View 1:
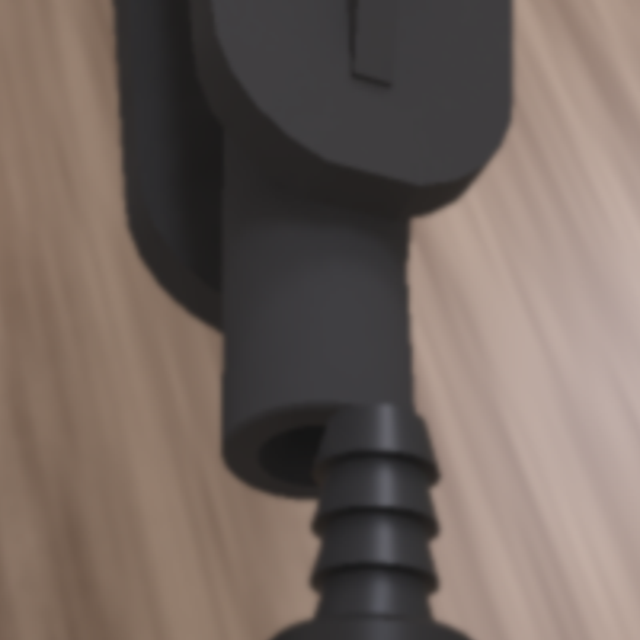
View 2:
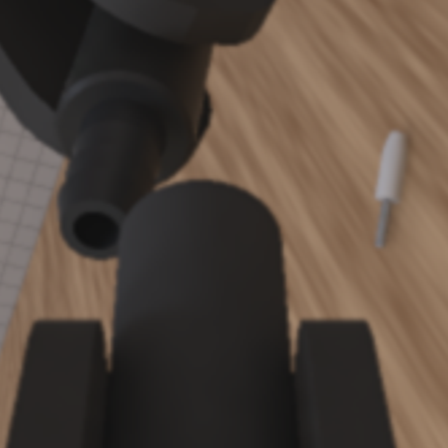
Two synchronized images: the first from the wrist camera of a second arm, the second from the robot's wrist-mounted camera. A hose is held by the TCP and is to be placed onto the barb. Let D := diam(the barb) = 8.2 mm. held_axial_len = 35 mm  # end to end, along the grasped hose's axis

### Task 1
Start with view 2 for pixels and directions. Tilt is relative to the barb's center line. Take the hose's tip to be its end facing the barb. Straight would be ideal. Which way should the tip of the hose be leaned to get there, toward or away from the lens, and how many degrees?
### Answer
Toward the lens, 2°

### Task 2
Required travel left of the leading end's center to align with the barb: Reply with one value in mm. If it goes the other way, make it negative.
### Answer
8.8

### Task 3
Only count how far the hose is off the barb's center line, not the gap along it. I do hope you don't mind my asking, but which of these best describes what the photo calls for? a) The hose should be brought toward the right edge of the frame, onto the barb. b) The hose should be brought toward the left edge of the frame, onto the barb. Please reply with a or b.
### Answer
b

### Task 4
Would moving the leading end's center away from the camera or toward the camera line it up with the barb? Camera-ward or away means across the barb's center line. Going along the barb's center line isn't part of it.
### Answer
Away

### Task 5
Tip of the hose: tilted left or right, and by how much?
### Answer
Left by 6°
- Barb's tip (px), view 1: (377, 426)
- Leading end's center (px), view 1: (319, 457)
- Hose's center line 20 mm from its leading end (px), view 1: (314, 224)
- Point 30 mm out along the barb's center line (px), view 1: (385, 39)
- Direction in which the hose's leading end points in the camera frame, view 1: [0.04, 0.90, -0.43]
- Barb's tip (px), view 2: (96, 230)
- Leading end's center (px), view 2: (200, 244)
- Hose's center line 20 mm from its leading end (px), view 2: (201, 415)
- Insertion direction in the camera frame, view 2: [0.10, -0.60, 0.79]
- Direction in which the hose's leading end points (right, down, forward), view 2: [-0.01, -0.60, 0.80]
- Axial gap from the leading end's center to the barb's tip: 1.4 mm
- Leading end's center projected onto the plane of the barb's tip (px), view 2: (202, 234)
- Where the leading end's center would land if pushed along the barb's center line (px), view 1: (318, 475)
